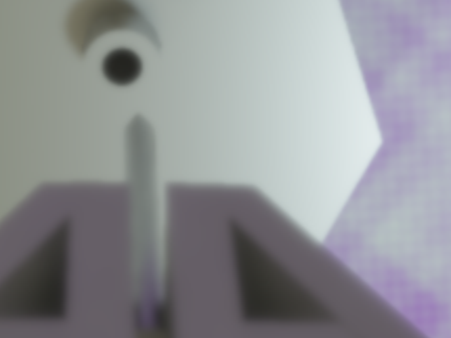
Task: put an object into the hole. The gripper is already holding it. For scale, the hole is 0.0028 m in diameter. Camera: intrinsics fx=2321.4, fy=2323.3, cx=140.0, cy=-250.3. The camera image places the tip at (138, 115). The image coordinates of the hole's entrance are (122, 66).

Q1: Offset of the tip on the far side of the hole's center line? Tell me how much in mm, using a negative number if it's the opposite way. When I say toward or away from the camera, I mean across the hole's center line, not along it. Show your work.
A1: Tip at (138, 115), hole at (122, 66)
Gap along the axis ≈ 8.2 mm
Pushed straight in, it lands at (136, 68)
Its miss has a component of 1.9 px away from the camera
Scale that way ≈ 13.82 px/mm
Offset = 1.9 / 13.82 = 0.1 mm
=> 0.1
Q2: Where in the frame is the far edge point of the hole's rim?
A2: (122, 86)
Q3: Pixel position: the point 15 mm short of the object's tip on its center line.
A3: (142, 216)
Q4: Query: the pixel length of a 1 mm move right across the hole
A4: 14.7
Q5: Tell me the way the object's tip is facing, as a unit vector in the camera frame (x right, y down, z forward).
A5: [-0.01, -0.24, 0.97]
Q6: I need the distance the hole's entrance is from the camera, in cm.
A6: 15.9 cm
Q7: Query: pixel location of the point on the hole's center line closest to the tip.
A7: (123, 114)
